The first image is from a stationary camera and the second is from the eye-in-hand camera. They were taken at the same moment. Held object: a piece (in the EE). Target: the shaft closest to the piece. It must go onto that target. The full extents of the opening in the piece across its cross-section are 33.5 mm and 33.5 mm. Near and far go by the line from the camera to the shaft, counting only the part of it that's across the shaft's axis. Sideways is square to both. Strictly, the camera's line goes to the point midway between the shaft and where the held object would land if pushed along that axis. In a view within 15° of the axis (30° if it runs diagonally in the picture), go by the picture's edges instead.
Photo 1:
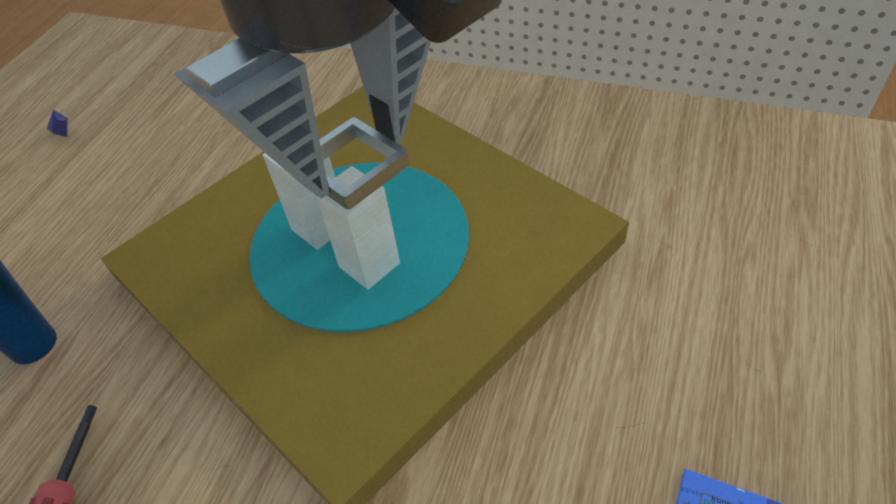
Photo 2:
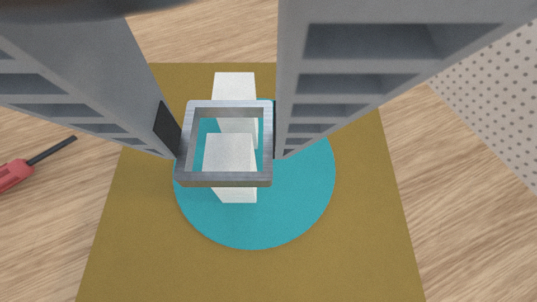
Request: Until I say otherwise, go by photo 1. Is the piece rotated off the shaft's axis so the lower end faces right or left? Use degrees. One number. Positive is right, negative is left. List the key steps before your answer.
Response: Lower end at (352, 168)
10 mm back along its center line: (349, 153)
If it were straight, that would be at (349, 153)
The difference has a component of 0.0 px right
At about 2.03 px/mm, that's 0.0 / 2.03 = 0.0 mm
Its top leans asin(0.0 / 10) = 0° that way
Final answer: 0
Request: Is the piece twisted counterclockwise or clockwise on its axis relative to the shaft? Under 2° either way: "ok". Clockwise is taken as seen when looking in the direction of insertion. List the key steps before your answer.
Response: Across its lower end, its midline runs from (320, 191) to (383, 146)
Matched to the shaft, that would run from (320, 191) to (383, 146)
So it's rolled about 0°
Final answer: ok
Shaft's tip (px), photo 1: (349, 189)
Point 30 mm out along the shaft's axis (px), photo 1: (337, 146)
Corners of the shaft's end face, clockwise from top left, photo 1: (314, 192), (351, 165), (384, 187), (346, 215)
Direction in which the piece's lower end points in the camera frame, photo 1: [0.08, 0.64, 0.76]
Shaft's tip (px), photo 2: (227, 153)
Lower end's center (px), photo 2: (229, 146)
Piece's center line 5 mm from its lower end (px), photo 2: (228, 141)
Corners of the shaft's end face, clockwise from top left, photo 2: (207, 133), (251, 133), (249, 175), (201, 175)
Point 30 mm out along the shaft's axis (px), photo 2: (216, 124)
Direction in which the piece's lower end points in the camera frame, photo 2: [0.00, 0.44, 0.90]
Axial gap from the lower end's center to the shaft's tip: 14.2 mm
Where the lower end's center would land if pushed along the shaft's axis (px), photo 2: (233, 157)
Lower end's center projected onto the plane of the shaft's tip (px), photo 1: (357, 188)
